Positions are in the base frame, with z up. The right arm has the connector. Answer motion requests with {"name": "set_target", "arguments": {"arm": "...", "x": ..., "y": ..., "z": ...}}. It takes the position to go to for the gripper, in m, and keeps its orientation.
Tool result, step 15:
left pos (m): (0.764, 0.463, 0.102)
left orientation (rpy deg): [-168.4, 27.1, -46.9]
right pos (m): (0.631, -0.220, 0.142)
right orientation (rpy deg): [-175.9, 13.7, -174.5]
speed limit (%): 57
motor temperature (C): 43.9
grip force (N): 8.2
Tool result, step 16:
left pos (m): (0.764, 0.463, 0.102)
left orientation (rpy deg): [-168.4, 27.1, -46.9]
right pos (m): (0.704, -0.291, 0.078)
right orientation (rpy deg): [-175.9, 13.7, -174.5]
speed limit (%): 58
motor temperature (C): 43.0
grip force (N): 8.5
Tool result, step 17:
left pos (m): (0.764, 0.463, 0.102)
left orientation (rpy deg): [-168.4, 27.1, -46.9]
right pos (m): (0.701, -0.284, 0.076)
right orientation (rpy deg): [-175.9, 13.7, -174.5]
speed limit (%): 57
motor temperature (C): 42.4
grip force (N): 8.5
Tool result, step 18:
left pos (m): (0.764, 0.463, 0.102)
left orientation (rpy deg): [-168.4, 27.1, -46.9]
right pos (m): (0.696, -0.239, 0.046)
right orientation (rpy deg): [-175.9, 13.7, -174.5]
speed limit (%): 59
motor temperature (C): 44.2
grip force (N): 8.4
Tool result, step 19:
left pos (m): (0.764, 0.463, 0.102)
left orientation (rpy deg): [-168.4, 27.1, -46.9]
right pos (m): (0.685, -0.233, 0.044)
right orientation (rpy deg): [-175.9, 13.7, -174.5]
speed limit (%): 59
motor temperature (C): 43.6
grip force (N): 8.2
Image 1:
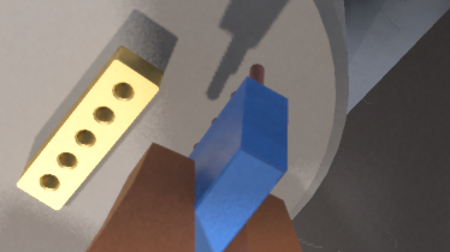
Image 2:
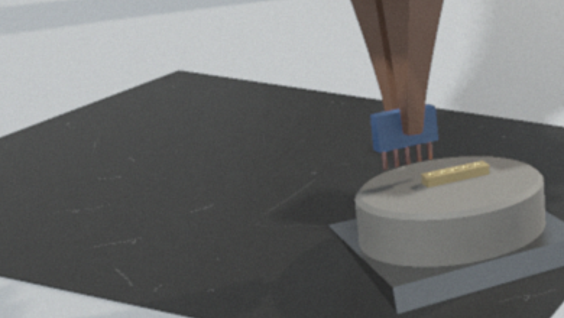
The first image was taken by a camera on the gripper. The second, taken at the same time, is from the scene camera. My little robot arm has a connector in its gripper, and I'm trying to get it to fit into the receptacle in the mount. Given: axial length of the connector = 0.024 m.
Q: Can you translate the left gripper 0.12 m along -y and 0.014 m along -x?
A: {"name": "set_target", "arguments": {"arm": "left", "x": 0.750, "y": 0.343, "z": 0.102}}
